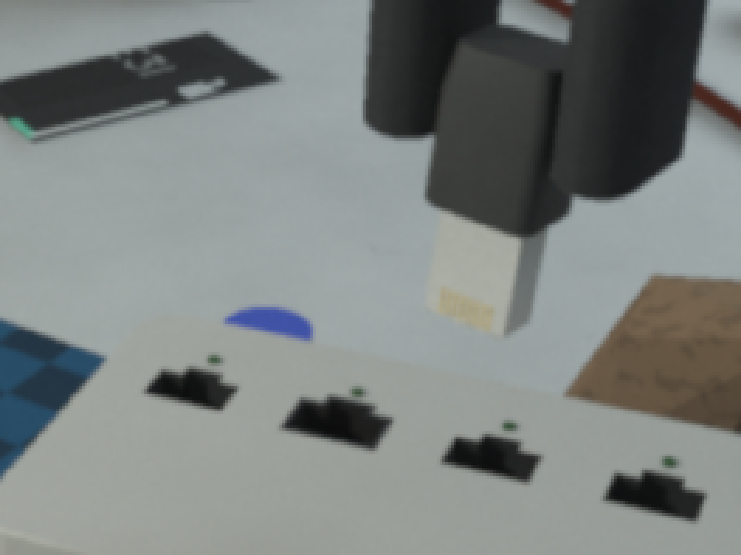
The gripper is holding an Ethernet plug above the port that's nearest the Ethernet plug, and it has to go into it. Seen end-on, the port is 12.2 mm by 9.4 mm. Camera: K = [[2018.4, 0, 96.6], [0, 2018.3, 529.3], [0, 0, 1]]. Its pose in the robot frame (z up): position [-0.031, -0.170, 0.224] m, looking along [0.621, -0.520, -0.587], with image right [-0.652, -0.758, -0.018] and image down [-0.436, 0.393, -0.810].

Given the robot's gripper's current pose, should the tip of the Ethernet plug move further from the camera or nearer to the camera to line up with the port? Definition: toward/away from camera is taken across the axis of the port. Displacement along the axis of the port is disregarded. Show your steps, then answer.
Bottom at (476, 316), port at (491, 459)
Gap along the axis ≈ 22.6 mm
Pushed straight in, it lands at (460, 463)
Its miss has a component of 7.3 px nearer to the camera
Scale that way ≈ 4.12 px/mm
Offset = 7.3 / 4.12 = 1.8 mm
Answer: further
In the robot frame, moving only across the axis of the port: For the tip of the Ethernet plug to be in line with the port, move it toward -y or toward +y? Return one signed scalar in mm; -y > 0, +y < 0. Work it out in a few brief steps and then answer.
Move to the right ≈ 4.0 mm, along [-0.80, -0.60, 0.00]
Move further from the camera ≈ 1.8 mm, along [0.60, -0.80, 0.00]
y: 4.0 × -0.6 + 1.8 × -0.8 = -3.8 mm
Answer: 3.8
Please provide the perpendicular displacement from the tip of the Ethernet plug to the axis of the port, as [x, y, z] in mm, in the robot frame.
[-2.1, -3.8, 0.0]
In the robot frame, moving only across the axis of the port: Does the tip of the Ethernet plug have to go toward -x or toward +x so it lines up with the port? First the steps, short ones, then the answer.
Move to the right ≈ 4.0 mm, along [-0.80, -0.60, 0.00]
Move further from the camera ≈ 1.8 mm, along [0.60, -0.80, 0.00]
x: 4.0 × -0.8 + 1.8 × 0.6 = -2.1 mm
Answer: -x
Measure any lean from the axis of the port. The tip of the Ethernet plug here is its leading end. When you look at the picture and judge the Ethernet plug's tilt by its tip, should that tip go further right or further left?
The tip should go further right.
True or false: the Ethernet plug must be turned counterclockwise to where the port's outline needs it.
True
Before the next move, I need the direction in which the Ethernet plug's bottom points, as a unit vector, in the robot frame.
[0.02, 0.08, -1.00]
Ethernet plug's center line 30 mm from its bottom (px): (517, 93)
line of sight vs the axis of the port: 57°
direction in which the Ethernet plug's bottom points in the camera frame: [-0.06, 0.83, 0.55]
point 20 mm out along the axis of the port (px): (506, 330)
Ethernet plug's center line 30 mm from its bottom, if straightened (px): (499, 96)
